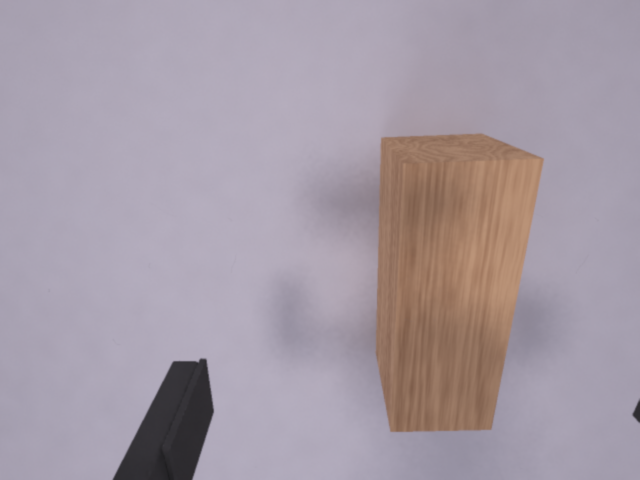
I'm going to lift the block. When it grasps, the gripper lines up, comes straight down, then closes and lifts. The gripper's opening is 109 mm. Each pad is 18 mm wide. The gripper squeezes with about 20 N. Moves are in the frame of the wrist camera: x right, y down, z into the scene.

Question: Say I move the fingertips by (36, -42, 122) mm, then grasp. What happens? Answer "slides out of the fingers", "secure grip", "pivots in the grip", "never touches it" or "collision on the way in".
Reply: secure grip
